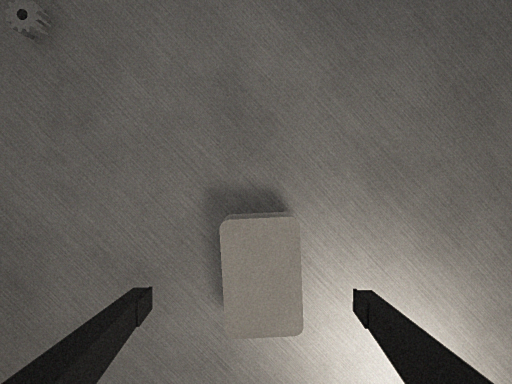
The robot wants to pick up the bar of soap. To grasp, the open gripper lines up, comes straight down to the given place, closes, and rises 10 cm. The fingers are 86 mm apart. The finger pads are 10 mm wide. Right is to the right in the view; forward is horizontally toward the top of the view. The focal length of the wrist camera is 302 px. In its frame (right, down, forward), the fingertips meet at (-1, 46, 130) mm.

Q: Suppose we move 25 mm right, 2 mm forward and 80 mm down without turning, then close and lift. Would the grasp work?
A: No

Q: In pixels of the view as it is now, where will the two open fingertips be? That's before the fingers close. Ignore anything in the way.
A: (226, 246) and (351, 247)
